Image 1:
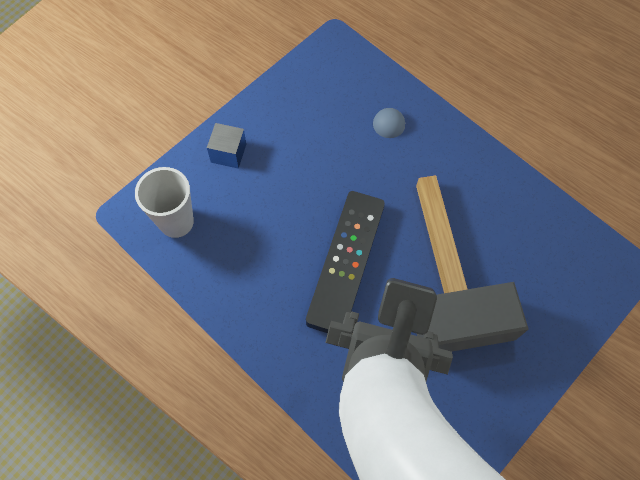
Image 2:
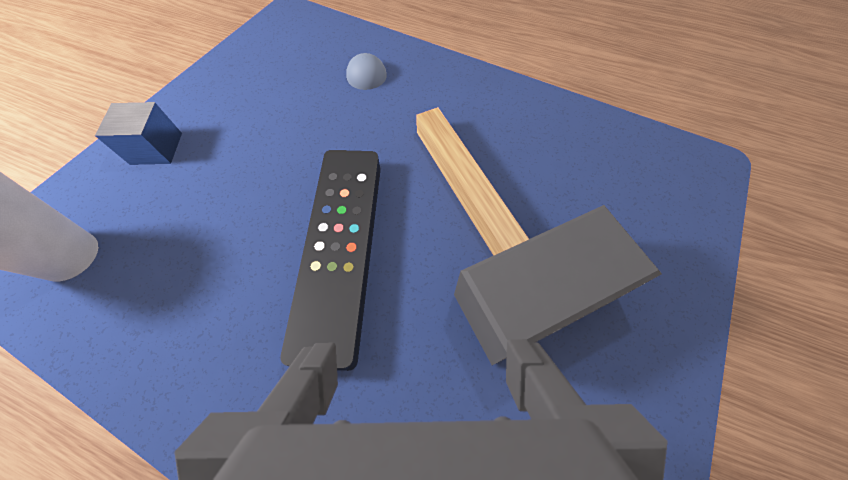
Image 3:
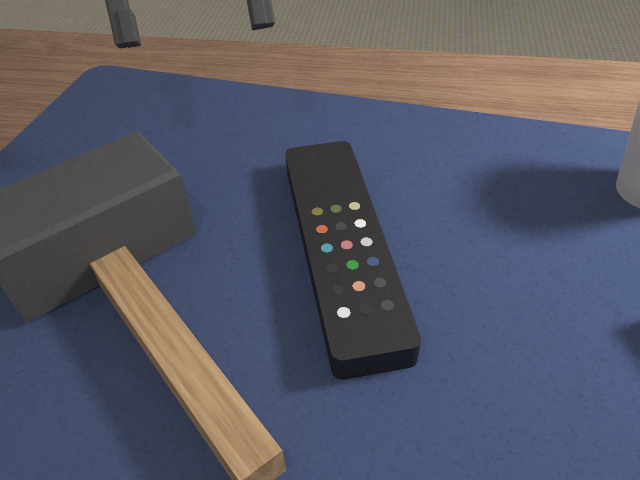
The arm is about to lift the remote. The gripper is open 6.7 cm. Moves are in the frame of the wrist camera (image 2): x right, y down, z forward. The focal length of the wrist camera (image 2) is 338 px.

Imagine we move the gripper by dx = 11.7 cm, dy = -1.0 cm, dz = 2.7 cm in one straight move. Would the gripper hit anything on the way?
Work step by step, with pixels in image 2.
Path of the gripper's tip: (421, 363) to (668, 320)
Height above the table: 10.6 cm to 8.8 cm
Nothing is in the way.
Answer: No.
